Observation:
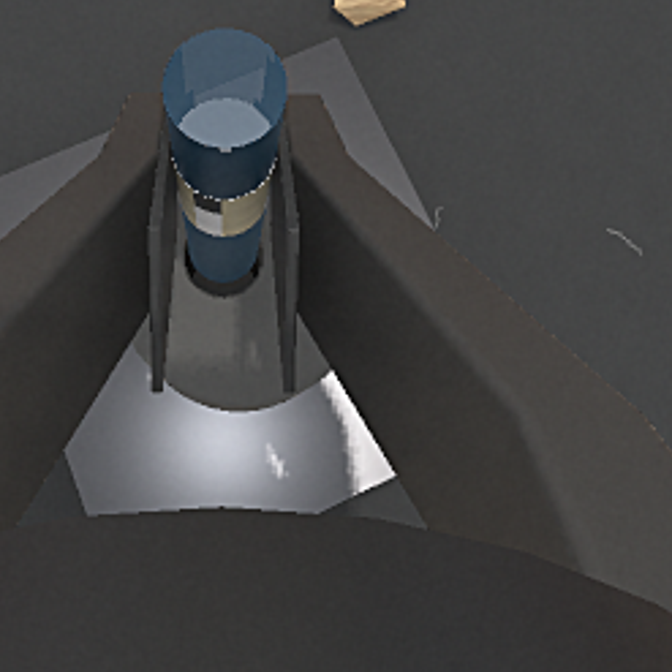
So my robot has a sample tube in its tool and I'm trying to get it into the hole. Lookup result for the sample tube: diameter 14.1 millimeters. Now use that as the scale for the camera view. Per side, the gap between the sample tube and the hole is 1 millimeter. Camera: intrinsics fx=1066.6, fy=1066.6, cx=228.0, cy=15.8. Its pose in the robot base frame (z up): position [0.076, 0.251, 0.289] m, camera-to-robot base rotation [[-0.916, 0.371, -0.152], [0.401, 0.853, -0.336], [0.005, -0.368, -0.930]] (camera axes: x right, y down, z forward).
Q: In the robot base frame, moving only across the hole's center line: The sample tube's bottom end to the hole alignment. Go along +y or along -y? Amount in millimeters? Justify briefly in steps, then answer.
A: Move right ≈ 0.0 mm, along [-0.92, 0.40, 0.00]
Move toward the bottom of the picture ≈ 1.2 mm, along [0.40, 0.92, 0.00]
y: 0.0 × 0.4 + 1.2 × 0.92 = 1.1 mm
Final answer: 1.1 mm +y
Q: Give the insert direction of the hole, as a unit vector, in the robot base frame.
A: [0.00, 0.00, -1.00]
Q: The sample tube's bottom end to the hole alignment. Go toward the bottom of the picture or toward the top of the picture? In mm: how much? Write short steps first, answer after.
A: Tip at (223, 248), hole at (223, 256)
Gap along the axis ≈ 3.0 mm
Pushed straight in, it lands at (223, 250)
Its miss has a component of 5.6 px toward the top of the picture
Scale that way ≈ 4.85 px/mm
Offset = 5.6 / 4.85 = 1.2 mm
Final answer: 1.2 mm down
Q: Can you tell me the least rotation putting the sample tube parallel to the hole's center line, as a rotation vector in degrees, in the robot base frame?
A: [0, 0, 0]
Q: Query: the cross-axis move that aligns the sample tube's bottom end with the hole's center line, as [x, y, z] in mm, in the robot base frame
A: [0.5, 1.0, 0.0]
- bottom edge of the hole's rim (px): (223, 295)
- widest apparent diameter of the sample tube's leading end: 62 px
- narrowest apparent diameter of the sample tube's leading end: 61 px
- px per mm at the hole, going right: 4.8
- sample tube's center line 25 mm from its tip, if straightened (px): (223, 225)
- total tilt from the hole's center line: 0°
